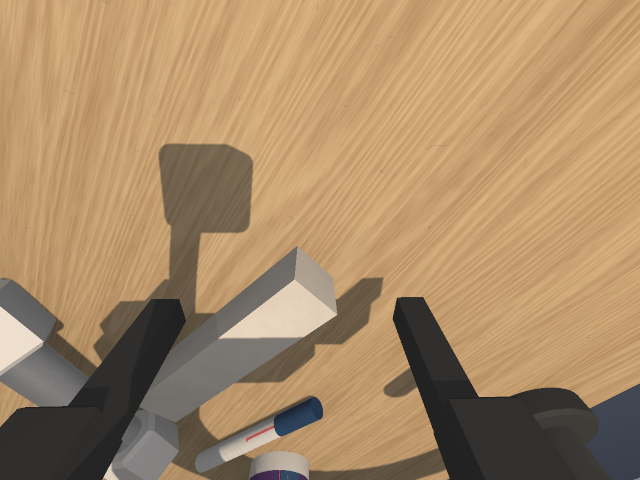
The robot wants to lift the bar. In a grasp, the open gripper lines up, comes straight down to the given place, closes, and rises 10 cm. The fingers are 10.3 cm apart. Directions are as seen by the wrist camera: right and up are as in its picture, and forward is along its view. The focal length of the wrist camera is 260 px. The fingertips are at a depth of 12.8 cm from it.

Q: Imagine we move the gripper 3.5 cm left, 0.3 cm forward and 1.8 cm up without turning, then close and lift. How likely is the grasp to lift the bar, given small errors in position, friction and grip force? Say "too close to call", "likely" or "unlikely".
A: unlikely

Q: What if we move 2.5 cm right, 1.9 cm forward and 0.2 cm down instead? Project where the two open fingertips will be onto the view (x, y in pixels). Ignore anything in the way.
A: [247, 302] and [428, 300]

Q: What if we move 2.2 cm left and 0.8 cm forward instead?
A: [148, 304] and [347, 302]

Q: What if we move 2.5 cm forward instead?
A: [206, 297] and [382, 295]

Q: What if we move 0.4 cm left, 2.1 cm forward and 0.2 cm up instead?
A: [196, 295] and [377, 293]

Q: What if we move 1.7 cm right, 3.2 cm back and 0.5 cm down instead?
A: [184, 346] and [464, 342]

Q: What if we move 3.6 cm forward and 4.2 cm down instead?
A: [213, 361] and [378, 358]
